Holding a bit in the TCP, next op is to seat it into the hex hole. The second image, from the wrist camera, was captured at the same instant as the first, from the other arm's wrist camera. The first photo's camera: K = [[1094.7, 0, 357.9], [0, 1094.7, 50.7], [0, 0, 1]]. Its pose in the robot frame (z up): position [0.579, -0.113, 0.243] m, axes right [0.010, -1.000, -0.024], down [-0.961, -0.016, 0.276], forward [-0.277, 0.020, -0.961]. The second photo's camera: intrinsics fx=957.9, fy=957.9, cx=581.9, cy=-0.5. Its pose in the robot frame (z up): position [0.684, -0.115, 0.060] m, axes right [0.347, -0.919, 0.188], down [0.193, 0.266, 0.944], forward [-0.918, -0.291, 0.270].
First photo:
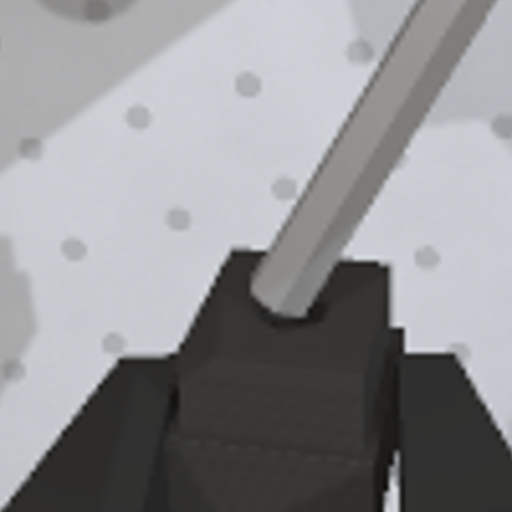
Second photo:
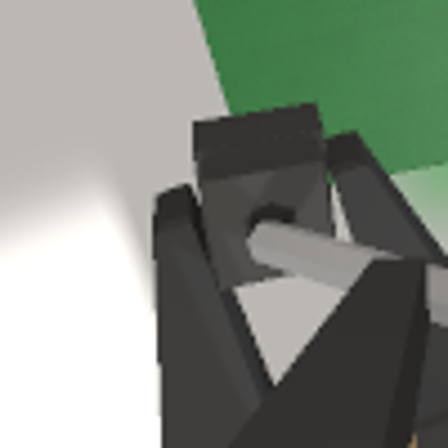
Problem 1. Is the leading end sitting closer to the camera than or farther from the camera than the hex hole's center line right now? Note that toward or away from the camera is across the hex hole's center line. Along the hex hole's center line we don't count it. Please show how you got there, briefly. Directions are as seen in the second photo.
The second photo: leading end at x=265, y=240, hex hole at x=271, y=225
The first photo: leading end at x=275, y=299, hex hole at x=291, y=305
Let g be the gap along the axis, d the offset away from the second photo's camera, and s the offset to the right in the second photo
s ≈ -1.4 mm
In the second photo it looks 2.3 mm out along the axis: 0.48 g + 0.88 d + 0.01 s = 2.3
In the first photo it looks 0.7 mm out along the axis: 0.83 g - 0.55 d - 0.13 s = 0.7
Solving: g = 1.7 mm, d = 1.7 mm
Answer: farther
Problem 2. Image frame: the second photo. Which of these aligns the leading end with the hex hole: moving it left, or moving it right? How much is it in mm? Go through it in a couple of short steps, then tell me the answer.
Leading end at x=265, y=240, hex hole at x=271, y=225
Gap along the axis ≈ 1.7 mm
Pushed straight in, it lands at x=264, y=235
Its miss has a component of 8.6 px left
Scale that way ≈ 6.02 px/mm
Offset = 8.6 / 6.02 = 1.4 mm
Answer: 1.4 mm right
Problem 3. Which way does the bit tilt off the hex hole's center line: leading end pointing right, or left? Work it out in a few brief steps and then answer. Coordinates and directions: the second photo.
Leading end at x=265, y=240
30 mm back along its center line: x=366, y=272
If it were straight, that would be at x=278, y=342
The difference has a component of 97.3 px right
At about 6.98 px/mm, that's 97.3 / 6.98 = 13.9 mm
Its tail end leans asin(13.9 / 30) = 28° that way, so its leading end points left
Answer: left
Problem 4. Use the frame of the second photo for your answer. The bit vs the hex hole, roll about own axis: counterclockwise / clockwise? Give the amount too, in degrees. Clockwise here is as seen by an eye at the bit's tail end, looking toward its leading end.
Hard to tell from this view: somewhere between 4° clockwise and 24° counterclockwise. I'd look again from closer, or from another side.
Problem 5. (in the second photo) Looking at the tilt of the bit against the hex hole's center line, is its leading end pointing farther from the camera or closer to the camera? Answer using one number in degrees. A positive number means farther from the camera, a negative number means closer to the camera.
13
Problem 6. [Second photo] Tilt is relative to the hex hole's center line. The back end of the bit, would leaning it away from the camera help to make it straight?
Yes
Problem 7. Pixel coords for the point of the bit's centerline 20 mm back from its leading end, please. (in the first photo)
x=365, y=150
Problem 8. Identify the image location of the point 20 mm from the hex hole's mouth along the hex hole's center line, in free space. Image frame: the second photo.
x=281, y=287
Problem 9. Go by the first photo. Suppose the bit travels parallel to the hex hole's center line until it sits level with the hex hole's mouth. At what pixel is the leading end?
x=275, y=312
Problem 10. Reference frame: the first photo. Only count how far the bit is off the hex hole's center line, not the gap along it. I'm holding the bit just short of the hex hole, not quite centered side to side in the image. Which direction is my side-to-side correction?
Rightward.
